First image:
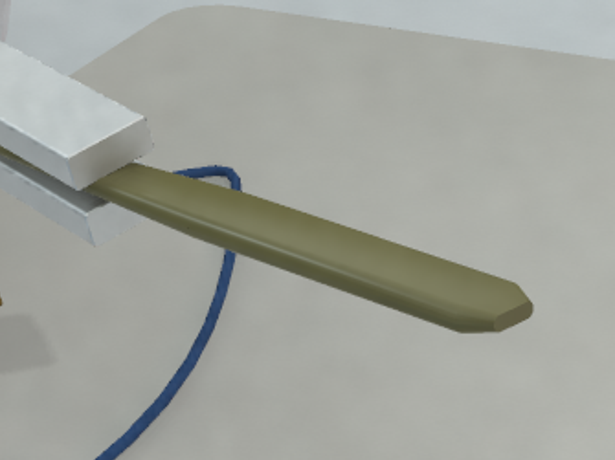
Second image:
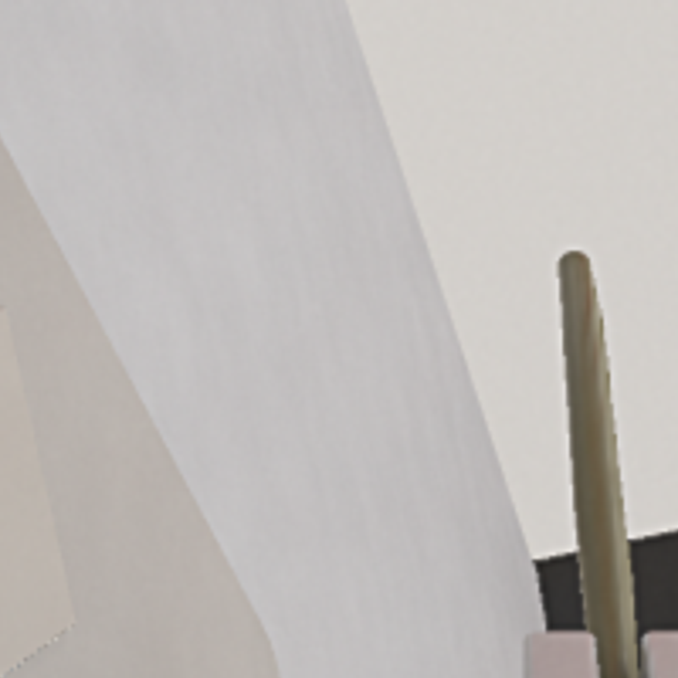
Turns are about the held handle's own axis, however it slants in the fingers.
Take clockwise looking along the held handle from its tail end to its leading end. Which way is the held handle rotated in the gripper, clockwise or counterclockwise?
counterclockwise
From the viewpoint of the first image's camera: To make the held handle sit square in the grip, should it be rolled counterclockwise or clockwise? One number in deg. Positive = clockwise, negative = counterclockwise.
-12.6
